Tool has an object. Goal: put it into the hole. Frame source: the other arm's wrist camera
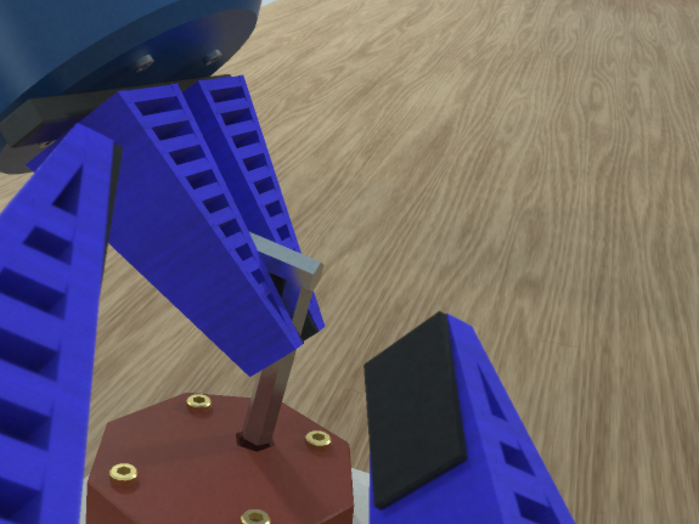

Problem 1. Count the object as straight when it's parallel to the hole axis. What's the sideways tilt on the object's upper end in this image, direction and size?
Right, 9°

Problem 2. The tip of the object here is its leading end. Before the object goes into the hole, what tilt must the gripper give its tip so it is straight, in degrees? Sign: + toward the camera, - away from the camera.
+4°

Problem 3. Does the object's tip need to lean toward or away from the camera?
It needs to lean toward the camera.

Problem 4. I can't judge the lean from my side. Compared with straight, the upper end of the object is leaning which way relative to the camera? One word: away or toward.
toward
